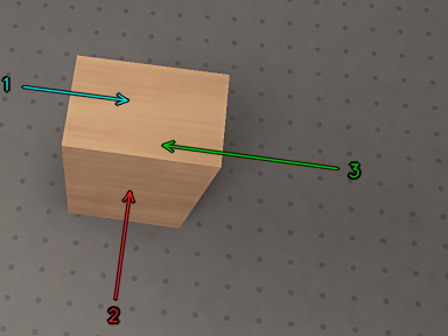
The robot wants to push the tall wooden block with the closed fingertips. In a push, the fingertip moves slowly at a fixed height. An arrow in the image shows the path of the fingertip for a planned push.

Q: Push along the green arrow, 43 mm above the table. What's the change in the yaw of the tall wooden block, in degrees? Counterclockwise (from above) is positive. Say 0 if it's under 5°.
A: 0
